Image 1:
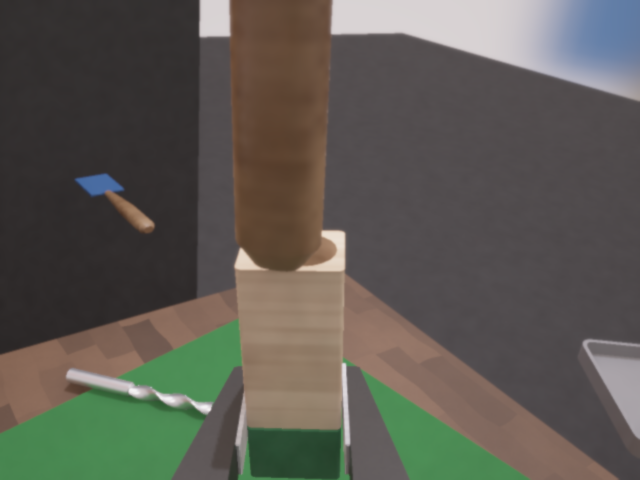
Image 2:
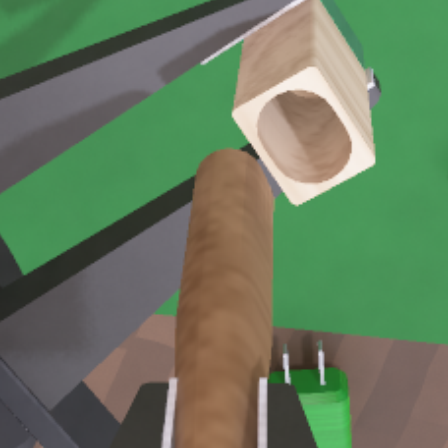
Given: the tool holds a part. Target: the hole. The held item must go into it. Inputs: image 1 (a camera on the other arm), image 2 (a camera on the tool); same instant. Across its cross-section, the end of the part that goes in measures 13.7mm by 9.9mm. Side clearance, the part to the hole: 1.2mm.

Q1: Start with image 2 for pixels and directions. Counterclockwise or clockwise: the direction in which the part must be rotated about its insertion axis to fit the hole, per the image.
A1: counterclockwise
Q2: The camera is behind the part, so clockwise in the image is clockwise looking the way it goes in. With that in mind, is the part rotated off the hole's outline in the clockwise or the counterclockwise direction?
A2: It's rotated off in the clockwise direction.
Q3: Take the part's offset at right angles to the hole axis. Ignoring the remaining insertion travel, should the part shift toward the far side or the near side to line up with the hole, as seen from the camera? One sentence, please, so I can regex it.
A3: It should shift toward the near side.
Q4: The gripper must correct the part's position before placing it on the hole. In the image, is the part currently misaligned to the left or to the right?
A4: To the left
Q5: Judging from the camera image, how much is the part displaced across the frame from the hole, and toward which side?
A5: 9.8 mm toward the left
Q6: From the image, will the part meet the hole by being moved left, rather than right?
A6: No
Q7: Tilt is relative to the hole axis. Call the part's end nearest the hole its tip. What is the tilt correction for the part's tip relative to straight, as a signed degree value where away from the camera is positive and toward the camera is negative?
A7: +2°
